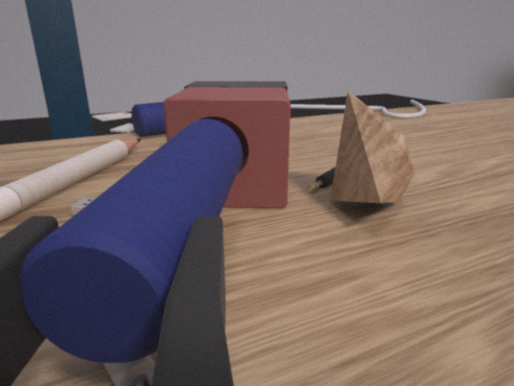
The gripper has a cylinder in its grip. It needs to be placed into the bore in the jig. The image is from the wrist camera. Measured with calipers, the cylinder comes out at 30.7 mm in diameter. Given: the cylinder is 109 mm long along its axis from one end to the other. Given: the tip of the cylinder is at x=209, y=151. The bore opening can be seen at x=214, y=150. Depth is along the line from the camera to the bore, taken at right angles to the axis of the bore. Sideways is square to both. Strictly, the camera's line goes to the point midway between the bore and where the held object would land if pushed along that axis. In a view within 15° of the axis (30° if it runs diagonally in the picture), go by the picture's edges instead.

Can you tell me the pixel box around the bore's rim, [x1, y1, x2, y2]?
[181, 116, 248, 182]
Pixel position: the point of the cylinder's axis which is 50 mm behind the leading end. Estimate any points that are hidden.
x=179, y=192
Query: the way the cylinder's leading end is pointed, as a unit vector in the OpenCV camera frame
[0.08, -0.37, 0.92]
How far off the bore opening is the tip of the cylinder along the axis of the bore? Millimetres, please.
17.9 mm
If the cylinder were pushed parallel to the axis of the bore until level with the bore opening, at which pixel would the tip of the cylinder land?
x=215, y=142
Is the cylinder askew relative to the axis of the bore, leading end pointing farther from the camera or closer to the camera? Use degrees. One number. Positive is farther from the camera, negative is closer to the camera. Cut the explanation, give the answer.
-1
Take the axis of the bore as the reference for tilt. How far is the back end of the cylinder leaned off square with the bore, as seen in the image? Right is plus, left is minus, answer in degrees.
-2°
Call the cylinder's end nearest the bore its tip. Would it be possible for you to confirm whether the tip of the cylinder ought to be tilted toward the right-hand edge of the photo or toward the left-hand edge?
It ought to be tilted toward the left-hand edge.
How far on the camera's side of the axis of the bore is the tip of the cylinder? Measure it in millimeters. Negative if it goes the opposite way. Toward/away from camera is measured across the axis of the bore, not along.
+3.9
